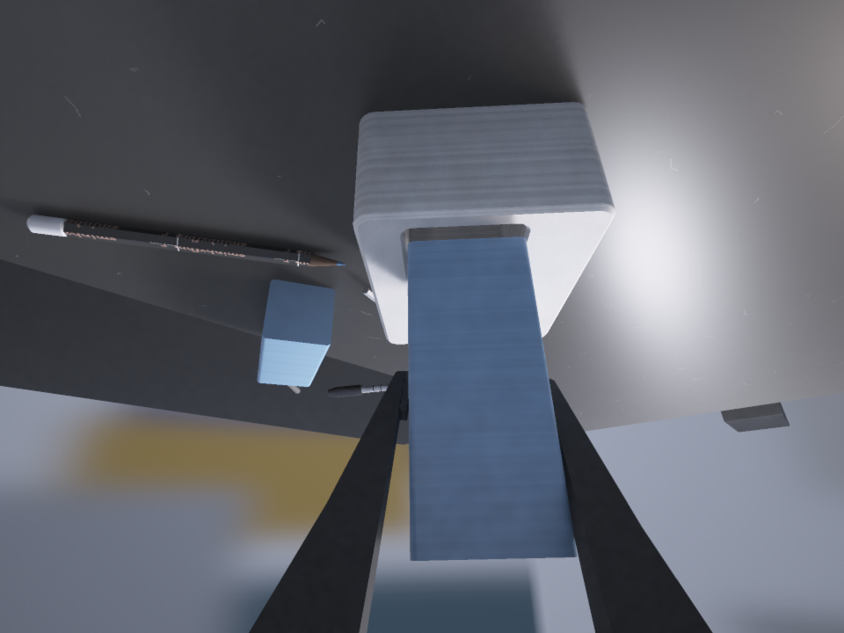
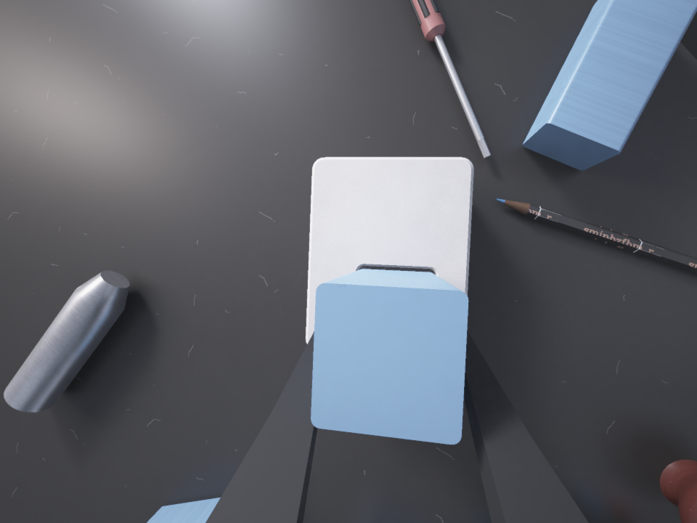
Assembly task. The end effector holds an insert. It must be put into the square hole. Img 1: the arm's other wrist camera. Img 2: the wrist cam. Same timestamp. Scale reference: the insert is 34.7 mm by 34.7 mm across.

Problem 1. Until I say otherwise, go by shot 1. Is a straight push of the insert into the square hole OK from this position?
Yes. It's lined up and straight, so guide it straight in.
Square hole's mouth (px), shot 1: (462, 262)
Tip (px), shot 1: (463, 271)
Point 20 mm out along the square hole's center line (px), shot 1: (466, 317)
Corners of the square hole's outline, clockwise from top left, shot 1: (402, 230), (528, 225), (509, 288), (410, 292)
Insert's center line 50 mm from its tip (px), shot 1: (476, 427)
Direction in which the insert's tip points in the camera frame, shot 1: [-0.02, -0.90, 0.44]
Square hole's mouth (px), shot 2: (394, 306)
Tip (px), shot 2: (394, 308)
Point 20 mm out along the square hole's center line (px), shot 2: (393, 313)
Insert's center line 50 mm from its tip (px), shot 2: (390, 332)
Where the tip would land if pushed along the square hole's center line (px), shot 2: (394, 307)
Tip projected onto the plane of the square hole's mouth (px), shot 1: (463, 262)
